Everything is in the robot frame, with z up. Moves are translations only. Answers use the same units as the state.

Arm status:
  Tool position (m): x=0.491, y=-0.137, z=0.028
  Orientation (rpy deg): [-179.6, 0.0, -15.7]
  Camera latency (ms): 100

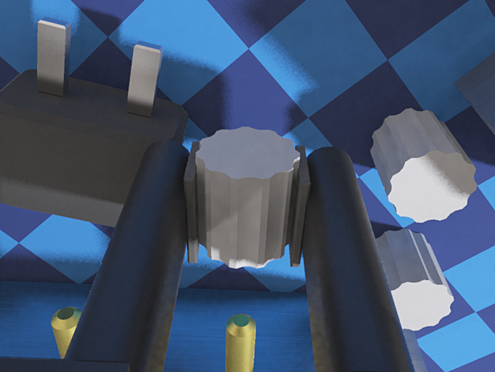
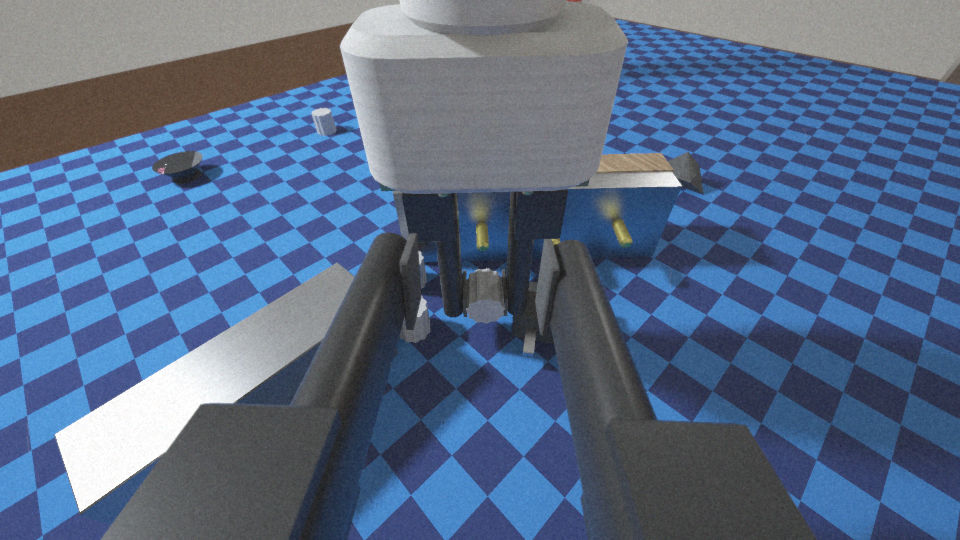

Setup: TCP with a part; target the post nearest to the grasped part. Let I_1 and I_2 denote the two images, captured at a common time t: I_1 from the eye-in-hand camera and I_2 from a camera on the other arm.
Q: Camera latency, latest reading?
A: 100 ms
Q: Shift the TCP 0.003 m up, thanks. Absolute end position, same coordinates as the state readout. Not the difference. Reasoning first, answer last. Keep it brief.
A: Now at x=0.491, y=-0.137, z=0.028
Move by x=0.000, y=0.000, z=0.003
x: 0.491 + 0.000 = 0.491
y: -0.137 + 0.000 = -0.137
z: 0.028 + 0.003 = 0.031
Answer: x=0.491, y=-0.137, z=0.031
